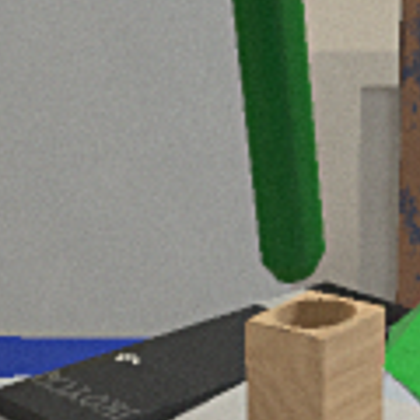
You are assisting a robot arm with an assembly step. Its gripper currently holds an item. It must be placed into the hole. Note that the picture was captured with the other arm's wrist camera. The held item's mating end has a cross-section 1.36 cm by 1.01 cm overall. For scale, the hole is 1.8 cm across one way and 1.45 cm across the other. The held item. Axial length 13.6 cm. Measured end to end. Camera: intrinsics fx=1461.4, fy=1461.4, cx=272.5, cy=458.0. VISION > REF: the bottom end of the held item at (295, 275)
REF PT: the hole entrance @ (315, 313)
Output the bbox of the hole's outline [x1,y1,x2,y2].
[273, 298, 357, 328]
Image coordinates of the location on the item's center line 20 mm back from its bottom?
(285, 172)
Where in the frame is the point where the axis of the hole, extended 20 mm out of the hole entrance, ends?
(316, 213)
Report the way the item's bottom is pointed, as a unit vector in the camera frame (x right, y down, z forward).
[0.10, 0.88, 0.47]
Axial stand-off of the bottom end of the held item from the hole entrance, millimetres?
11 mm
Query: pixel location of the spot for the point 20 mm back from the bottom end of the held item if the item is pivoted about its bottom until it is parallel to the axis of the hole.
(294, 170)
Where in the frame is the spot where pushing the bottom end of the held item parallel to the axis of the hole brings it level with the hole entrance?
(295, 328)
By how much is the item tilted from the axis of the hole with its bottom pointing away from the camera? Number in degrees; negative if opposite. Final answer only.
3
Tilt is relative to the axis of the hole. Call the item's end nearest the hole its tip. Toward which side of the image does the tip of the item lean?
Right
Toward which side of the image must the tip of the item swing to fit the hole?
Left
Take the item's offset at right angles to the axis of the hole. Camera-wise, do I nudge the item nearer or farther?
farther
